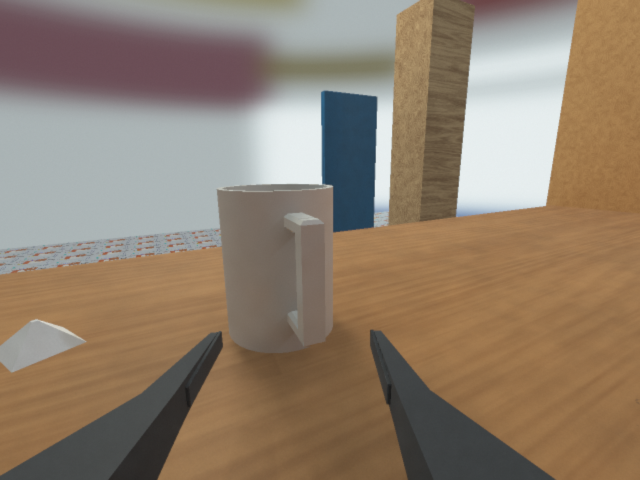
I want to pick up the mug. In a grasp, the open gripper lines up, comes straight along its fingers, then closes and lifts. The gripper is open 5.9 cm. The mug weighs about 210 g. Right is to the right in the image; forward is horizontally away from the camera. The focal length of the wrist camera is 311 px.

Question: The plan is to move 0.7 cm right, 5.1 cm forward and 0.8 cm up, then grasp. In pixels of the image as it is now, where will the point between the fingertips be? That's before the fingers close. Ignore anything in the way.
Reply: [315, 275]

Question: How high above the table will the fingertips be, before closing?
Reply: 5.0 cm

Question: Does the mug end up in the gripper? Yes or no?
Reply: Yes

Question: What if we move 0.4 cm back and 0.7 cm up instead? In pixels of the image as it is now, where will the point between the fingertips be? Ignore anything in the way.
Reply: [294, 327]

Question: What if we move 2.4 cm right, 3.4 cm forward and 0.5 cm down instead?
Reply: [347, 311]

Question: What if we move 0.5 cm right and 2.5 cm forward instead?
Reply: [310, 309]
